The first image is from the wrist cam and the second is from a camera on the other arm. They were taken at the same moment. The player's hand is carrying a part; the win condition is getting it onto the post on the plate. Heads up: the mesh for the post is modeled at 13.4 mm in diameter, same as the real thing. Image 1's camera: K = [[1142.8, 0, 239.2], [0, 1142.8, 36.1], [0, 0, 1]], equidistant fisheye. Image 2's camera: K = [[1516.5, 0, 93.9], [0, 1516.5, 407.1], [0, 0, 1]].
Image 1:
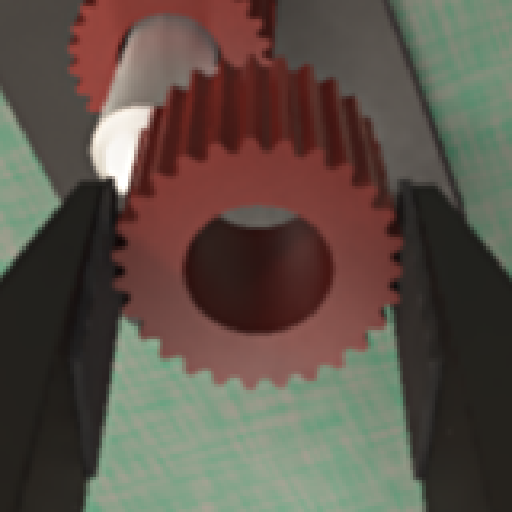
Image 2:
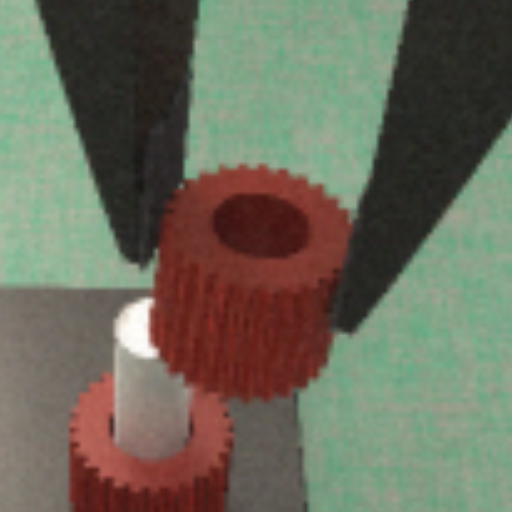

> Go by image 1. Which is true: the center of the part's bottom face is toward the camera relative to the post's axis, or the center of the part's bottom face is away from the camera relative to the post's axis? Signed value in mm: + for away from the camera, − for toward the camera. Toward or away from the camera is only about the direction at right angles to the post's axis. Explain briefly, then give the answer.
Image 1: leading end at (258, 171), post at (142, 162)
Image 2: leading end at (238, 336), post at (156, 319)
Let g be the gap along the axis, d the offset away from image 1's camera, and s the offset to the right in image 1
s ≈ 13.9 mm
In image 1 it looks -2.5 mm out along the axis: 0.52 g + 0.85 d - 0.08 s = -2.5
In image 2 it looks -2.1 mm out along the axis: 0.67 g - 0.65 d - 0.36 s = -2.1
Solving: g = 1.7 mm, d = -2.7 mm
=> -2.7

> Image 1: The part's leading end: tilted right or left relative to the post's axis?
left

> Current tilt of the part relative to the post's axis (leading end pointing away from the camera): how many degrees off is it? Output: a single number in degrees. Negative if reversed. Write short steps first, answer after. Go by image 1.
If it were straight, the part would be seen about 31° from end-on
It's seen about 26° from end-on
Its rear end leans 31 - 26 = 5° toward the camera, so its leading end points away from the camera
=> 5

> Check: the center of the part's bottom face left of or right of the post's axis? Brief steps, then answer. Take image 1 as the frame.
Leading end at (258, 171), post at (142, 162)
Gap along the axis ≈ 1.6 mm
Pushed straight on, it lands at (258, 164)
Its miss has a component of 114.7 px right
Scale that way ≈ 8.23 px/mm
Offset = 114.7 / 8.23 = 13.9 mm
=> right
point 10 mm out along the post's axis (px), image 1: (131, 207)
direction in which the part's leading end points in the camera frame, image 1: [0.01, -0.32, 0.95]
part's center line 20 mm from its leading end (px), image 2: (257, 243)
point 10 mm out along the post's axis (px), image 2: (158, 277)
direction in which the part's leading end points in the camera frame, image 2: [-0.08, 0.67, 0.73]
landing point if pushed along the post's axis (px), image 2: (237, 343)

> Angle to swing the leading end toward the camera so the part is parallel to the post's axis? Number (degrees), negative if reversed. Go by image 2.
-4
